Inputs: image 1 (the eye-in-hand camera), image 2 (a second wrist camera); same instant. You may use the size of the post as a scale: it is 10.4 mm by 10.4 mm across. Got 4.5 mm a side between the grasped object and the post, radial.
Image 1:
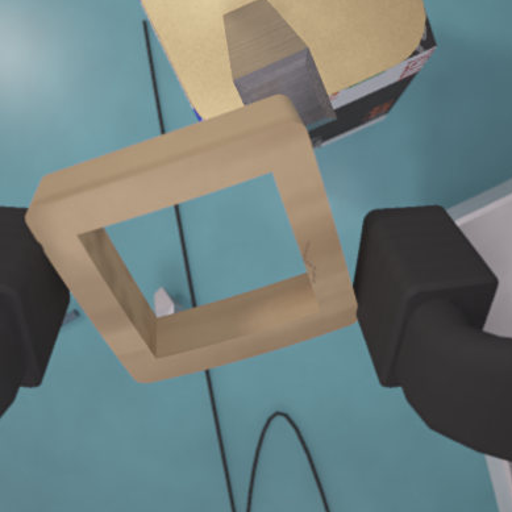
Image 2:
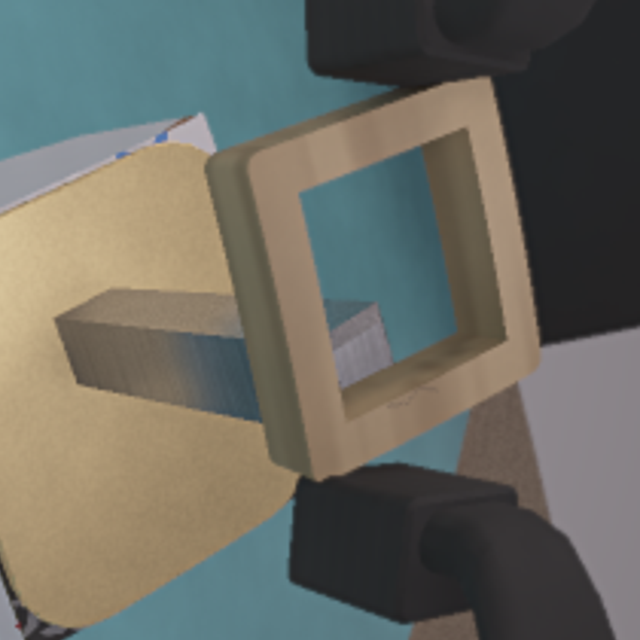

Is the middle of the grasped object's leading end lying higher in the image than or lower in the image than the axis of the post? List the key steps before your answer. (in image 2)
Leading end at (362, 265), post at (365, 370)
Gap along the axis ≈ 12.0 mm
Pushed straight on, it lands at (280, 264)
Its miss has a component of 99.6 px up in the image
Scale that way ≈ 10.19 px/mm
Offset = 99.6 / 10.19 = 9.8 mm
Answer: Higher
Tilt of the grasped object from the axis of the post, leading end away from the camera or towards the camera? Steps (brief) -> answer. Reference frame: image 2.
Leading end at (362, 265)
10 mm back along its center line: (435, 274)
If it were straight, that would be at (441, 266)
The difference has a component of 5.2 px towards the camera
At about 8.19 px/mm, that's 5.2 / 8.19 = 0.6 mm
Its rear end leans asin(0.6 / 10) = 3° that way, so its leading end points away from the camera
Answer: Away
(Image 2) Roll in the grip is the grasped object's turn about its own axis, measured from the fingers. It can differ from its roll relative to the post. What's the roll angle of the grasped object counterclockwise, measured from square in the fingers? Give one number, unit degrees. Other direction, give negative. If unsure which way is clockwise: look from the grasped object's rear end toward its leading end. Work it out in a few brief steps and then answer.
Across its leading end, its midline runs from (327, 112) to (389, 411)
Square in the fingers, that would run from (368, 107) to (349, 422)
So it's rolled about 20° counterclockwise
Answer: 20
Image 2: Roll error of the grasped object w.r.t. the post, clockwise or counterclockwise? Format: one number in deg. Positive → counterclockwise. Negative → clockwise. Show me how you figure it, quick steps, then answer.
Across its leading end, its midline runs from (327, 112) to (389, 411)
Matched to the post, that would run from (317, 116) to (398, 406)
So it's rolled about 5° clockwise
Answer: -5
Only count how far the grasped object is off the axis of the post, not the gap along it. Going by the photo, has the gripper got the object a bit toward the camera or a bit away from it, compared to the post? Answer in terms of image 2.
A bit toward the camera, 12.6 mm.
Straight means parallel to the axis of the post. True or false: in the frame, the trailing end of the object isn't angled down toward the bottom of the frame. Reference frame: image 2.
False
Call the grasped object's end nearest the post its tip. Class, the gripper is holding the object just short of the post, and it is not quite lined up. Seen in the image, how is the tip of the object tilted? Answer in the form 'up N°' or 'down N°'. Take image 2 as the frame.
up 4°
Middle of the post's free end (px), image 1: (287, 103)
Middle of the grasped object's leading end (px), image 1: (203, 239)
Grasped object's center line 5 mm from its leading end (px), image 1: (205, 267)
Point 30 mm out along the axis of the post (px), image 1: (344, 232)
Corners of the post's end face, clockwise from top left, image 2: (330, 353), (381, 321), (399, 387), (349, 420)
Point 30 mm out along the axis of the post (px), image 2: (595, 398)
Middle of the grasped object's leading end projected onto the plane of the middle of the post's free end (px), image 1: (204, 189)
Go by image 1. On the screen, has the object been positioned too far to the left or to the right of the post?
It has been positioned too far to the left.
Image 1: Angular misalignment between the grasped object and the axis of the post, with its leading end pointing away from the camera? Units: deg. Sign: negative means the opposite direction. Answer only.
-4
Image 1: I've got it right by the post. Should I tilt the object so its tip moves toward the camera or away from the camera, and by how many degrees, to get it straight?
Tip away from the camera, 4°
